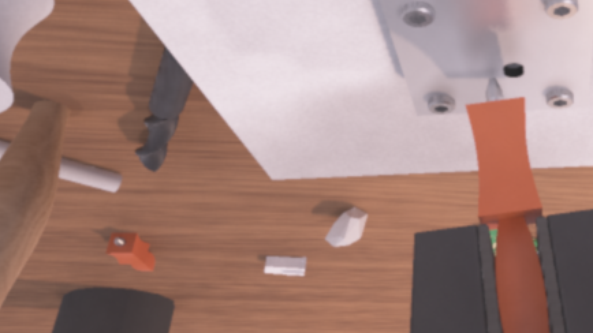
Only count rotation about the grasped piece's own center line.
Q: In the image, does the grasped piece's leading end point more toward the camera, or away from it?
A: Away
